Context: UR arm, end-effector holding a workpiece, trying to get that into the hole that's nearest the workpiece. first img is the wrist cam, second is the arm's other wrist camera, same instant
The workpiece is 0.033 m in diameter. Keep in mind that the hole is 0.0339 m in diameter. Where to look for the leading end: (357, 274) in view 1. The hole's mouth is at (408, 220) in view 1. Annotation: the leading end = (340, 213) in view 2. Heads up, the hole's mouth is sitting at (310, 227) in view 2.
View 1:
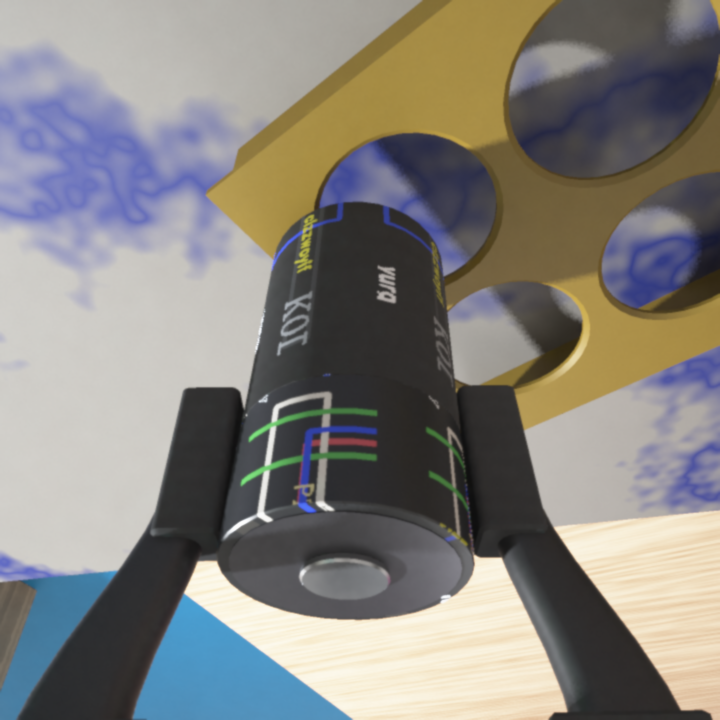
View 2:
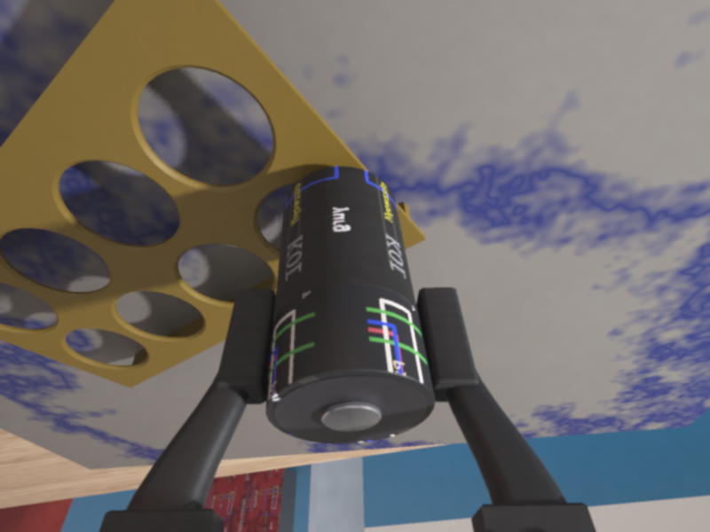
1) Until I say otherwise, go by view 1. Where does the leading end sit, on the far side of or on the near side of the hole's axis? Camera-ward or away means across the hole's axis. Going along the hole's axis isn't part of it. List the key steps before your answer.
View 1: leading end at (357, 274), hole at (408, 220)
View 2: leading end at (340, 213), hole at (310, 227)
Let g be the gap along the axis, d the offset away from view 1's camera, and s the offset to the right in view 1
s ≈ -10.4 mm
In view 1 it looks 8.6 mm out along the axis: 0.54 g + 0.84 d + 0.07 s = 8.6
In view 2 it looks -4.9 mm out along the axis: 0.68 g - 0.71 d + 0.16 s = -4.9
Solving: g = 4.1 mm, d = 8.5 mm
=> far side
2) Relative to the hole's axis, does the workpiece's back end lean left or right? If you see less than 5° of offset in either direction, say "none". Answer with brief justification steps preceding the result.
Leading end at (357, 274)
50 mm back along its center line: (348, 497)
If it were straight, that would be at (362, 491)
The difference has a component of 15.3 px left
At about 7.14 px/mm, that's 15.3 / 7.14 = 2.1 mm
Its back end leans asin(2.1 / 50) = 2° that way, so its leading end points right
=> none
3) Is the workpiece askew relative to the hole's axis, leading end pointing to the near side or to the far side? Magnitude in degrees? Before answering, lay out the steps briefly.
If it were straight, the workpiece would be seen about 37° from end-on
It's seen about 38° from end-on
Its back end leans 38 - 37 = 1° to the far side, so its leading end points to the near side
=> near side, 1°
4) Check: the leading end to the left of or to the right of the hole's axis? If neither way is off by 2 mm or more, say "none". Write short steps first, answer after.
Leading end at (357, 274), hole at (408, 220)
Gap along the axis ≈ 4.1 mm
Pushed straight in, it lands at (357, 261)
Its miss has a component of 53.4 px left
Scale that way ≈ 5.13 px/mm
Offset = 53.4 / 5.13 = 10.4 mm
=> left
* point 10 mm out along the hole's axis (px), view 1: (412, 251)
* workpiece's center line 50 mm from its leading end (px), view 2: (348, 363)
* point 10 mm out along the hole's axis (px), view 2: (309, 250)
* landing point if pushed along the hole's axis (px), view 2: (340, 204)
